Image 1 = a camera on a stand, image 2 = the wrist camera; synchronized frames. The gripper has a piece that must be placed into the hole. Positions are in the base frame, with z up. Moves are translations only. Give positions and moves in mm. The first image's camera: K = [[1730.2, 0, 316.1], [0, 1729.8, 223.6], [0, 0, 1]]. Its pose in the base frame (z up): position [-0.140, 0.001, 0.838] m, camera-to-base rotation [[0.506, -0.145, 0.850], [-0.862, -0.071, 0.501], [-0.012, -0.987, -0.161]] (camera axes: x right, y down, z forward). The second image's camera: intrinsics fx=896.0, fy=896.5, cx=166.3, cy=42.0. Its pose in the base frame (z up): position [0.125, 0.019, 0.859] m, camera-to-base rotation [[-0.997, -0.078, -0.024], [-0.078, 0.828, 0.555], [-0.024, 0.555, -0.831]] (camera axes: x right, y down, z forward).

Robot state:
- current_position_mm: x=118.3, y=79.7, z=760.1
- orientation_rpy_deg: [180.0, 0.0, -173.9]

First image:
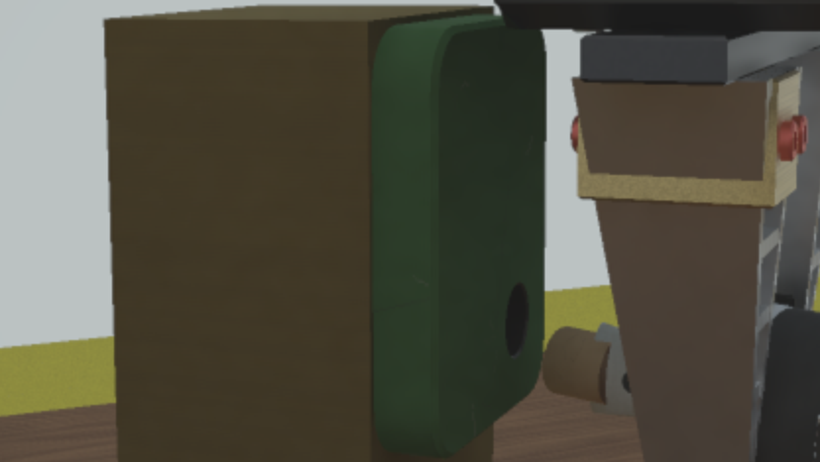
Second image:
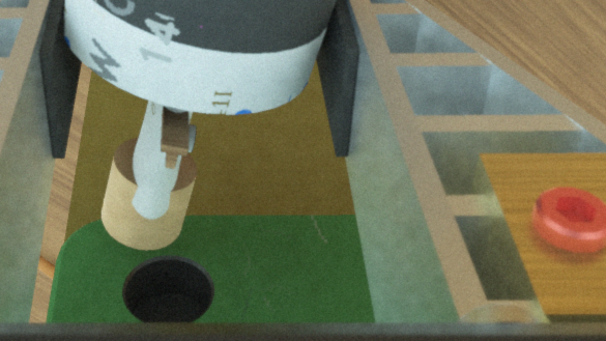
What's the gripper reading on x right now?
118.3 mm
